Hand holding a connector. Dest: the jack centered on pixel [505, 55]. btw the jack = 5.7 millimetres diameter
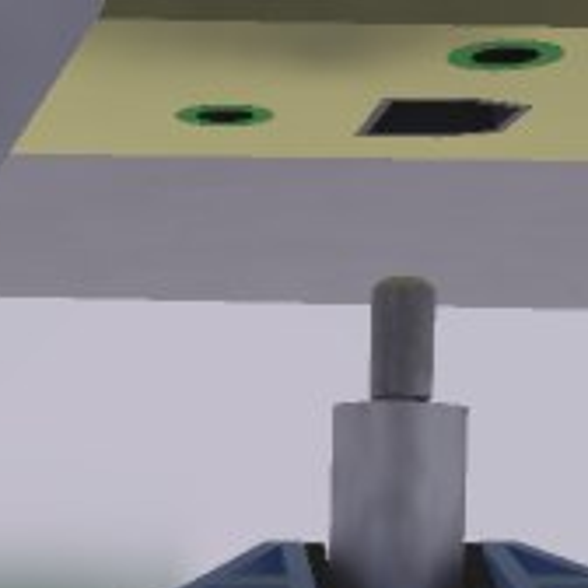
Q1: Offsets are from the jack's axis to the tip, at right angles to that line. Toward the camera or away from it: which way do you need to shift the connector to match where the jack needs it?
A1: Toward
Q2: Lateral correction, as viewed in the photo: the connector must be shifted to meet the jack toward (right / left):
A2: Right
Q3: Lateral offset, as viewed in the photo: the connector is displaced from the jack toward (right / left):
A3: Left
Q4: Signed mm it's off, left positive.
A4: 8.3 mm
